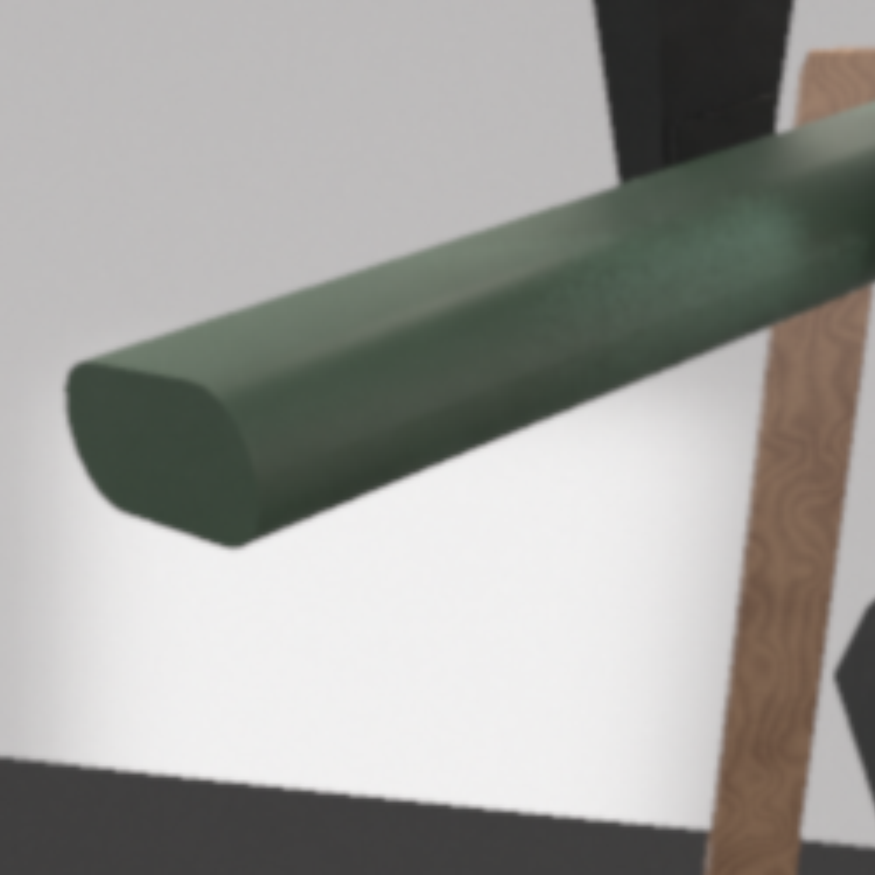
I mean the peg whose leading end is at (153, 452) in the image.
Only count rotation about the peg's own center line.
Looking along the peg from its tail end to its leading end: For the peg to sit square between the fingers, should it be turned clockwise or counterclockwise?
counterclockwise

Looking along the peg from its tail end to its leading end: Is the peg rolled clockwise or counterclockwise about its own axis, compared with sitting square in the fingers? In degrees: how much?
8° clockwise

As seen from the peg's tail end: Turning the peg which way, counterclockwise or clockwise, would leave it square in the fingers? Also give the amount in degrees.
8° counterclockwise
